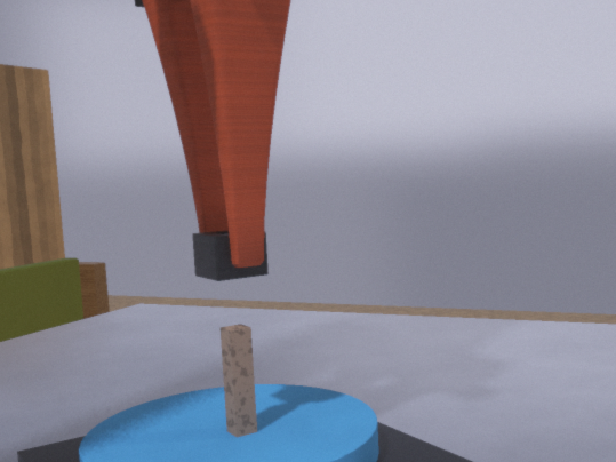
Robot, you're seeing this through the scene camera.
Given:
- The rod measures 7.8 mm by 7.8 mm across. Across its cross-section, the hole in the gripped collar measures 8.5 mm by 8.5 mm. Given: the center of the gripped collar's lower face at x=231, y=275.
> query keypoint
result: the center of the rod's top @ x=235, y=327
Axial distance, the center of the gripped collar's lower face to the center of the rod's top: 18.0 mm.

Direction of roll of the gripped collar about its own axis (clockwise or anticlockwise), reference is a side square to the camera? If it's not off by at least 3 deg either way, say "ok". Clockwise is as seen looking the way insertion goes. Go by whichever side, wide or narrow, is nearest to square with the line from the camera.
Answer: anticlockwise

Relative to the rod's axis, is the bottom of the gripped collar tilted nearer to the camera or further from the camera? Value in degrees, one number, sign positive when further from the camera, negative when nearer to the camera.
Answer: 0
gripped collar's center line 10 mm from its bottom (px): x=229, y=245
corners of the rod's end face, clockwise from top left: x=220, y=327, x=240, y=324, x=251, y=327, x=230, y=331
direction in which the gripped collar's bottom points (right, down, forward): [0.04, 0.99, 0.12]
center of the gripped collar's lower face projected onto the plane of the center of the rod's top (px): x=234, y=327
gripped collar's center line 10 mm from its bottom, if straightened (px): x=229, y=245
